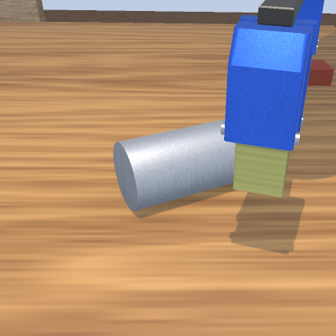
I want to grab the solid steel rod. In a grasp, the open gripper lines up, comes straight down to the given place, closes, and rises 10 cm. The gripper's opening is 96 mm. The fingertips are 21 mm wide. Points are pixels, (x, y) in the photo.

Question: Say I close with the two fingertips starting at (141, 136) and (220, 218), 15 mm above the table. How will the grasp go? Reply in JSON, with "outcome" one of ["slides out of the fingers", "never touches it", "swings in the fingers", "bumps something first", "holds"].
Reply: {"outcome": "holds"}
